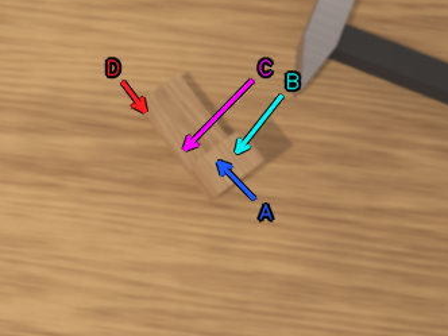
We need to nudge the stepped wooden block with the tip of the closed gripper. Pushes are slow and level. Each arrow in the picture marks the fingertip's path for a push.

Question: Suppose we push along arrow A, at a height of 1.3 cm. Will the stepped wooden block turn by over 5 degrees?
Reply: No.
